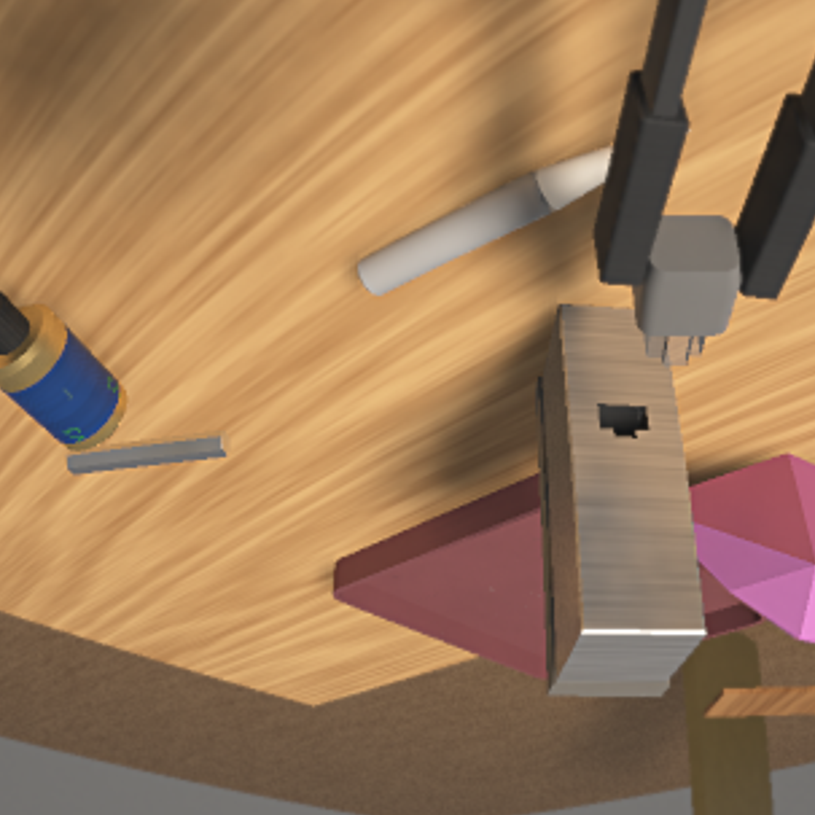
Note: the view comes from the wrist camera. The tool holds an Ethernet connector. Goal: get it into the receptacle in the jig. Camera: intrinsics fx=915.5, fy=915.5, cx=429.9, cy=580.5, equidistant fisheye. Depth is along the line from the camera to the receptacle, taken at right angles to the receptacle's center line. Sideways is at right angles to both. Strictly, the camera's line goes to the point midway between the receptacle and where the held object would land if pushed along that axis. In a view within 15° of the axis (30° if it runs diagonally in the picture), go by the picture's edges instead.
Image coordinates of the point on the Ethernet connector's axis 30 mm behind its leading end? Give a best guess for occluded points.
[688, 263]

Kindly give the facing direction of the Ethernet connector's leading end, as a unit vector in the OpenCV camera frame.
[0.13, 0.27, 0.95]

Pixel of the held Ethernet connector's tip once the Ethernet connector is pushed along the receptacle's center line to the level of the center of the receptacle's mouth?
[640, 423]

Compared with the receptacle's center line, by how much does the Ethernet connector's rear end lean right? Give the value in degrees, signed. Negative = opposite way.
-5

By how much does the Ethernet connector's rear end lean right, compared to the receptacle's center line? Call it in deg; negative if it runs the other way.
-5

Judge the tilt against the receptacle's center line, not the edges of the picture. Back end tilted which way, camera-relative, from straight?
Toward the camera.

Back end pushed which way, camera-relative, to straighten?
Away from the camera.

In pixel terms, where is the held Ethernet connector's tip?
[671, 344]

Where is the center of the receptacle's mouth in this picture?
[623, 417]

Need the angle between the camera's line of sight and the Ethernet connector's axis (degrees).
31°

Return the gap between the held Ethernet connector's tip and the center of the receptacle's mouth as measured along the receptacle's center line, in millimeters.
30.4 mm

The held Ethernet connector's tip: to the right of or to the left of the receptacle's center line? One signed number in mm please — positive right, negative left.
4.4

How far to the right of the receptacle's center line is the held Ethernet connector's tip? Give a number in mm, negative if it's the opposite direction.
4.4

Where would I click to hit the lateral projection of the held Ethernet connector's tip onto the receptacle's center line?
[652, 337]

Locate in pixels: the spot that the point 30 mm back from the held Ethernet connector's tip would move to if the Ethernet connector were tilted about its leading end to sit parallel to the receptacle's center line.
[709, 245]

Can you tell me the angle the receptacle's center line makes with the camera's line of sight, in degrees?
37°
